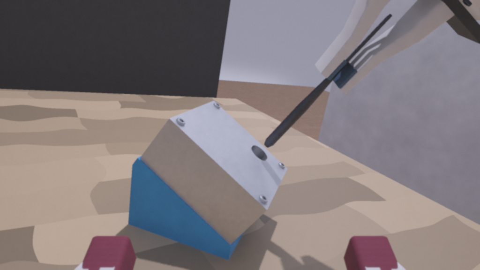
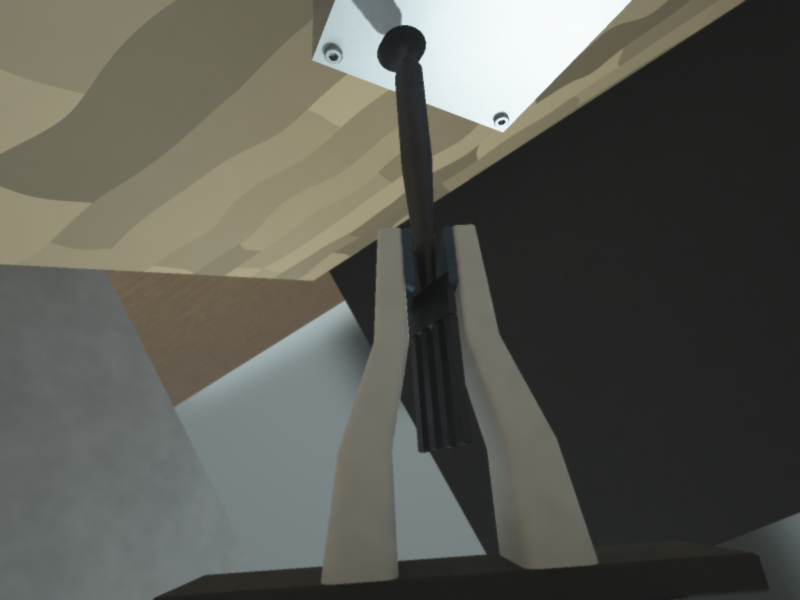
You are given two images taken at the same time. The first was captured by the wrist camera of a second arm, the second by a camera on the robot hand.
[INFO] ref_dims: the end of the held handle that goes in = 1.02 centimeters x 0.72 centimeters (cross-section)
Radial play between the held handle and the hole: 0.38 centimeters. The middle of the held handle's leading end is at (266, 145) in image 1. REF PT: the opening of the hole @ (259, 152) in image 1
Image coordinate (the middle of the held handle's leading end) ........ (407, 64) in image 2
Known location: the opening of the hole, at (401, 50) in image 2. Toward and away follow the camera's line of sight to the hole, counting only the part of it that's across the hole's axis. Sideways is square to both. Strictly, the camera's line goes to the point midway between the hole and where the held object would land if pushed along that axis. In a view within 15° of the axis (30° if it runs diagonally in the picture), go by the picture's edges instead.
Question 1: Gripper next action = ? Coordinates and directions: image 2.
It's lined up and straight, so guide it straight in.
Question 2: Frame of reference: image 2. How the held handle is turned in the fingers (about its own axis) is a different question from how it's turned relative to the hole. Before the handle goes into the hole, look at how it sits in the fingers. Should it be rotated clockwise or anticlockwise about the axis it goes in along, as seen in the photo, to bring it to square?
It should be rotated anticlockwise.
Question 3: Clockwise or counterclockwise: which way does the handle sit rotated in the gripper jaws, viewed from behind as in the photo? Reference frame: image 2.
Clockwise
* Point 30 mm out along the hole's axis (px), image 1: (285, 125)
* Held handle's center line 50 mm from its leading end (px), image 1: (313, 95)
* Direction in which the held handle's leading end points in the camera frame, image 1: [-0.61, 0.69, 0.39]
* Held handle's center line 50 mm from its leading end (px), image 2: (419, 196)
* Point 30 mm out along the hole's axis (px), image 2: (407, 120)
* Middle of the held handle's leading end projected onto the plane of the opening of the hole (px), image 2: (405, 43)
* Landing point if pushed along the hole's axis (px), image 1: (258, 153)
